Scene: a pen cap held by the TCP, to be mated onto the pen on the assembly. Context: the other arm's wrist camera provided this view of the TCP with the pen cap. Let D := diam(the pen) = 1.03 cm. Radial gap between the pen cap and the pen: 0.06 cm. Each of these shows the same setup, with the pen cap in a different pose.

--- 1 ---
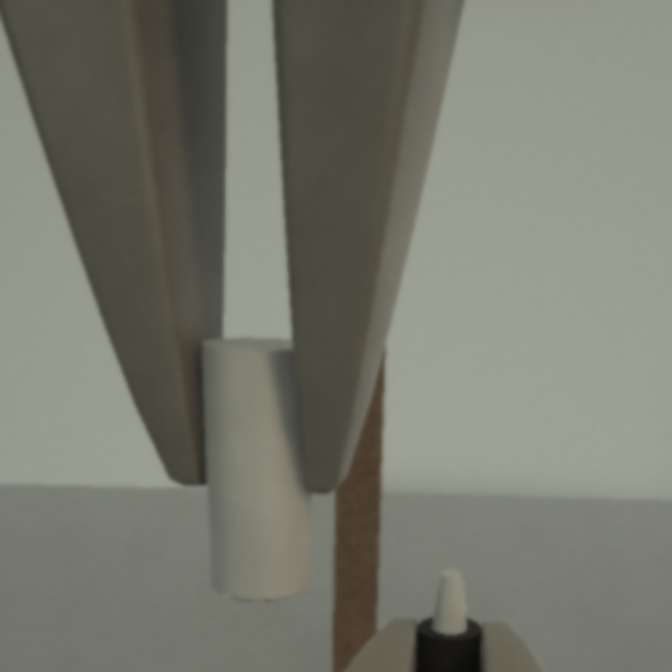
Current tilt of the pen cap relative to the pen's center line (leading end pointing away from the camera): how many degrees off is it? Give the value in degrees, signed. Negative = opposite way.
0
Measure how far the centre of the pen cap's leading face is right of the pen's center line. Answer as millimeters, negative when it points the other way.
-26
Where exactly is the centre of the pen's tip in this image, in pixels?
(451, 573)
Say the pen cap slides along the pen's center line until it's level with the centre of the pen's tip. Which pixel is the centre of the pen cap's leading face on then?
(262, 589)

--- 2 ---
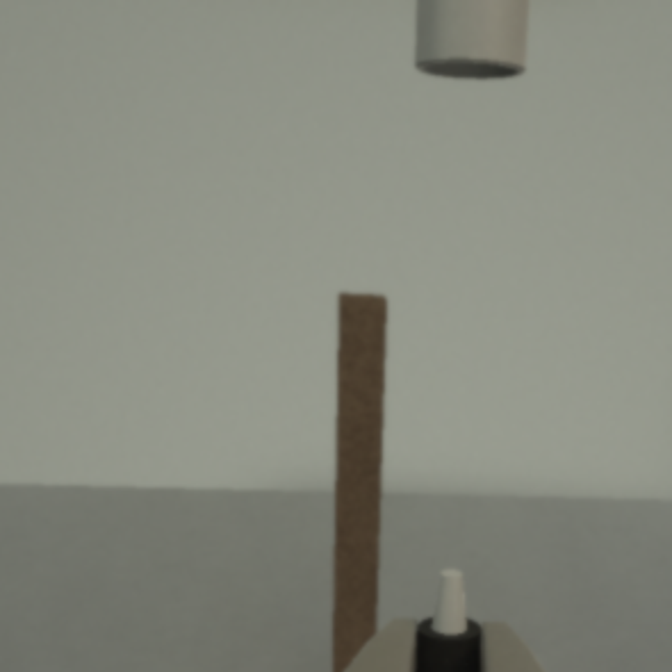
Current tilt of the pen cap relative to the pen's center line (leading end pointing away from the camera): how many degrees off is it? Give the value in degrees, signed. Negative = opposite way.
0
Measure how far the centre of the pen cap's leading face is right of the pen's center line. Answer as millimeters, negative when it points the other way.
0
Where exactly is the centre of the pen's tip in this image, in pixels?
(451, 573)
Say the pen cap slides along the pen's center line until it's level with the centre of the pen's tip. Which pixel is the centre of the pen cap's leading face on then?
(450, 578)
